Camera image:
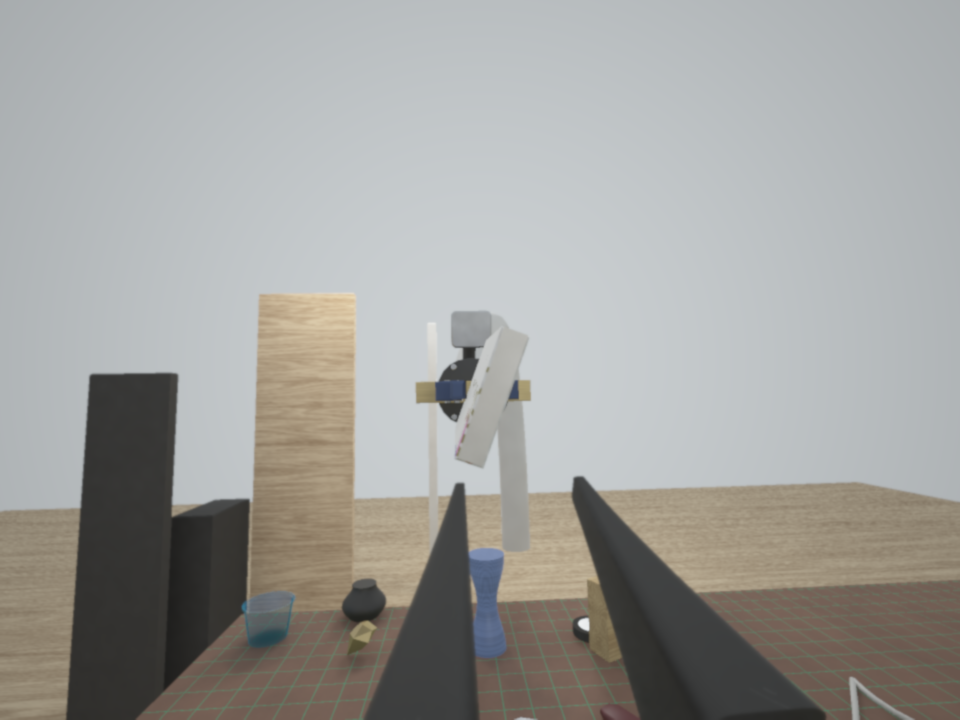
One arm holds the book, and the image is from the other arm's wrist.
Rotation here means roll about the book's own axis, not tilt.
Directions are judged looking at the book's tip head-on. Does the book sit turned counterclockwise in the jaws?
No
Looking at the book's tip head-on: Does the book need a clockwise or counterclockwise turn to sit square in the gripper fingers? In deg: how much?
20.5 degrees counterclockwise
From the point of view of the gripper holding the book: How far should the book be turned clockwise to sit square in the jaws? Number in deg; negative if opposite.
20.5
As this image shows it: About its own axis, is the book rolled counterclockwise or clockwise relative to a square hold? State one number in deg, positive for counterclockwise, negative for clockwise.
-20.5
